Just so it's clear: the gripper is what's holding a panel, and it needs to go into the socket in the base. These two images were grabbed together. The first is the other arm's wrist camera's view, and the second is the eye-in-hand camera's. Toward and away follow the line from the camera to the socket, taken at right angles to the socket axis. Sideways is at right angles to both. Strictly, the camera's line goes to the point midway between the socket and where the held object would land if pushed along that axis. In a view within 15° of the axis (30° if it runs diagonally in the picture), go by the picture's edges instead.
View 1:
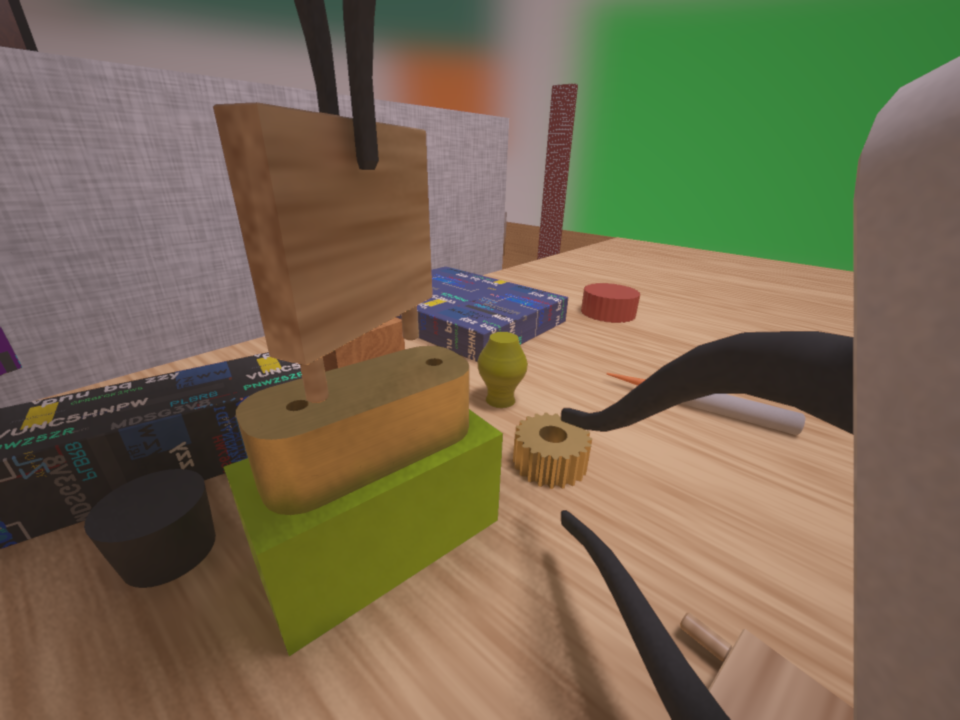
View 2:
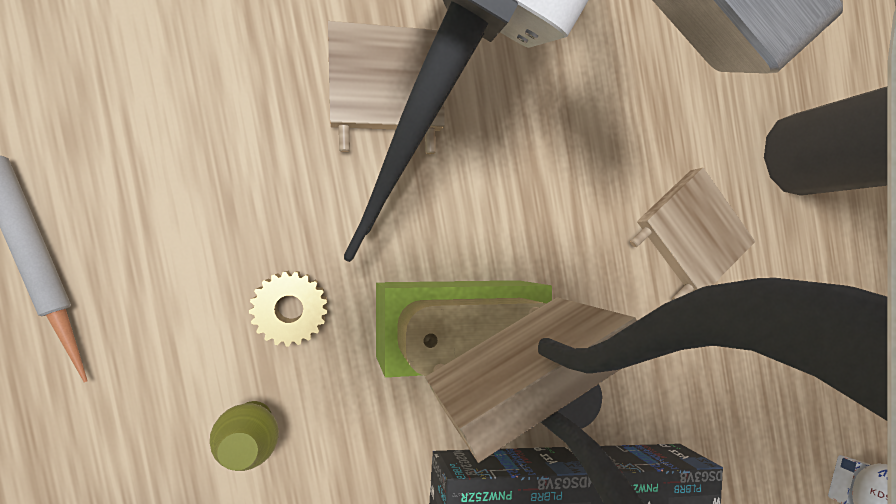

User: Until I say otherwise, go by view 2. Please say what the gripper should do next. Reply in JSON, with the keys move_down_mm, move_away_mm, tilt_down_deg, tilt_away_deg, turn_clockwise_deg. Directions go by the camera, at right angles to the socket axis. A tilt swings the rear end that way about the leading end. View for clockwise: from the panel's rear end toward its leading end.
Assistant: {"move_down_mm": -0.1, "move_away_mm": 0.2, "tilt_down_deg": -1, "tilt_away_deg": -1, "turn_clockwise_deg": 28}
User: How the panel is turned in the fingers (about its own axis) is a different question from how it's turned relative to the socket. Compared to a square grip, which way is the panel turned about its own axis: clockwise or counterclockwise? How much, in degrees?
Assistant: 28 deg counterclockwise
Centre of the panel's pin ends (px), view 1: (371, 363)
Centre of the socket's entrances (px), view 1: (372, 381)
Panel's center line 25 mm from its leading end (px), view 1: (362, 283)
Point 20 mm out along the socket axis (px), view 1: (366, 321)
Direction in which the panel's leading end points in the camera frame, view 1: [-0.02, 0.90, 0.43]
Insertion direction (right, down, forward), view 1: [-0.03, 0.90, 0.44]
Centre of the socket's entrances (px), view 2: (483, 338)
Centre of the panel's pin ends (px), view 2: (488, 341)
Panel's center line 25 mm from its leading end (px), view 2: (509, 355)
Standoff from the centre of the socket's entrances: 6 mm
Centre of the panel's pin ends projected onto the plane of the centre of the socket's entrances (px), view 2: (483, 338)
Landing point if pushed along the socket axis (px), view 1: (373, 381)
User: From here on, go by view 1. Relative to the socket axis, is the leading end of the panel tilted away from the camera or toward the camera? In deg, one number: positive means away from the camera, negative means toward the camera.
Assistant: -1
